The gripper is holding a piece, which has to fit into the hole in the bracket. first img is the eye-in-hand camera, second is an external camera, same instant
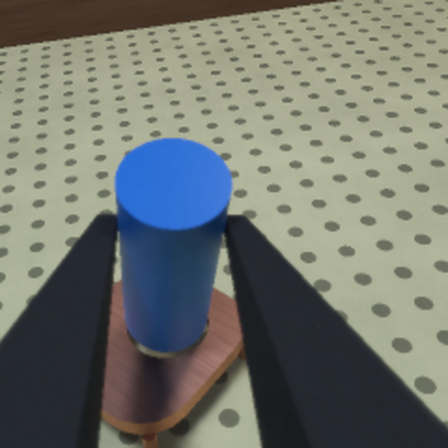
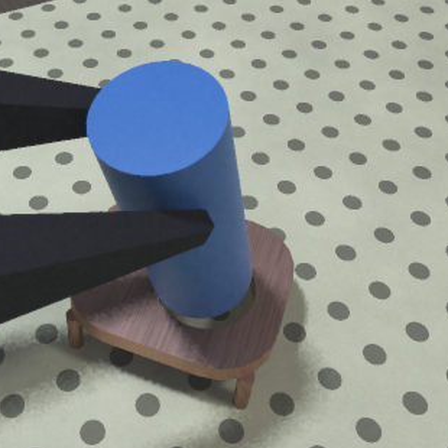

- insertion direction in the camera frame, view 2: [-0.02, 0.71, 0.70]
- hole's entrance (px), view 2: (205, 284)
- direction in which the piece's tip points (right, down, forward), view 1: [0.00, 0.60, 0.80]

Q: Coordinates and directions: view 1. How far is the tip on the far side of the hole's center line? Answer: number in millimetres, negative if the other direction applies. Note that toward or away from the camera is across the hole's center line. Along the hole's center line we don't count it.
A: -2.1
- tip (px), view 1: (165, 312)
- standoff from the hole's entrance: 8.7 mm
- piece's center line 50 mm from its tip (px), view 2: (176, 184)
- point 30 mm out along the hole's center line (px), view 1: (161, 268)
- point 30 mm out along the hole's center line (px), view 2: (213, 224)

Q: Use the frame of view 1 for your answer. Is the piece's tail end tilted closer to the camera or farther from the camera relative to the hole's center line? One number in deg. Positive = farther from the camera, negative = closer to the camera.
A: -15

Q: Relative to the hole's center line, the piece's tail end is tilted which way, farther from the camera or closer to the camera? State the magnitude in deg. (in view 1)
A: closer, 15°
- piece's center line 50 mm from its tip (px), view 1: (170, 239)

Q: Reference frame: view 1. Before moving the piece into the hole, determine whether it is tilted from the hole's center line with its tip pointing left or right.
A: left

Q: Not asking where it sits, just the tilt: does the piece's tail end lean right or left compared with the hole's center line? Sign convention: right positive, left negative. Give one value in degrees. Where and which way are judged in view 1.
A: 4
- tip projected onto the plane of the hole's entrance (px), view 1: (167, 327)
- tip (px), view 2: (201, 270)
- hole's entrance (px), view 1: (167, 323)
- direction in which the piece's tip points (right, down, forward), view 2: [0.19, 0.56, 0.80]
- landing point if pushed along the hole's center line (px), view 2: (199, 286)

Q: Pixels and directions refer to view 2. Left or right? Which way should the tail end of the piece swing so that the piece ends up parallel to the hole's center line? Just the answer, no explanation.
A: right
